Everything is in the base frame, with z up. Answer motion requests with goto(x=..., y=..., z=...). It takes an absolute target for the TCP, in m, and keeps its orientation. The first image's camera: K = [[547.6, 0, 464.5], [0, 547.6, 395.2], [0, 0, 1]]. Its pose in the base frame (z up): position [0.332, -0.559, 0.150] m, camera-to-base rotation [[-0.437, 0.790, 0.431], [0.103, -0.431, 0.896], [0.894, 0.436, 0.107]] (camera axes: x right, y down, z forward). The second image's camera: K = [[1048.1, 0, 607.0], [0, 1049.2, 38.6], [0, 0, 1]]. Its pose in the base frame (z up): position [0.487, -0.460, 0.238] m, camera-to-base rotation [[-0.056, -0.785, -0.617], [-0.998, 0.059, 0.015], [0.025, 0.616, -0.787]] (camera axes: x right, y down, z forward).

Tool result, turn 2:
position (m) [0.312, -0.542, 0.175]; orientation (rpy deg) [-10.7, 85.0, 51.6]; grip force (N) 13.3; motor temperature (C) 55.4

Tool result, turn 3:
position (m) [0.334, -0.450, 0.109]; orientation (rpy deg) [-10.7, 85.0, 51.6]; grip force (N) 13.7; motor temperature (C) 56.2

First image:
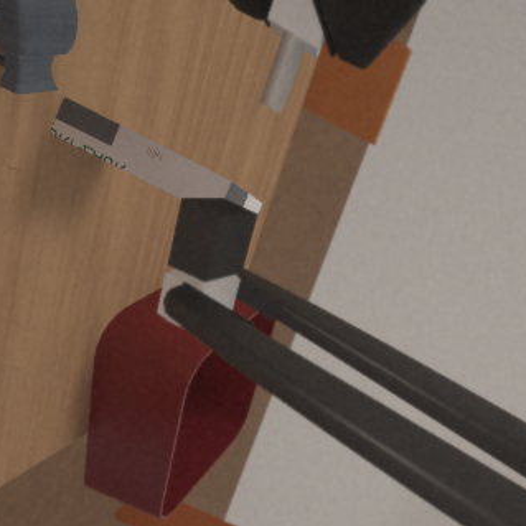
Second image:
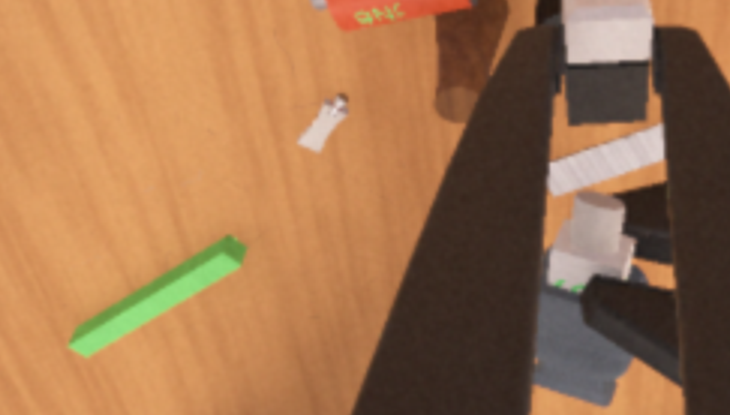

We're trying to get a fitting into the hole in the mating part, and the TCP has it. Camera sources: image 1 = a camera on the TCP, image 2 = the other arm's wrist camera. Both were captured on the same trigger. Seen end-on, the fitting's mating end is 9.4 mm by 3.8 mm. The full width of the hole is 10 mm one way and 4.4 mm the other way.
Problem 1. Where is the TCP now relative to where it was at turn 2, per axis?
[0.022, 0.092, -0.066]
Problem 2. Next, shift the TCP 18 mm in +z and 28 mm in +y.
goto(x=0.334, y=-0.422, z=0.127)
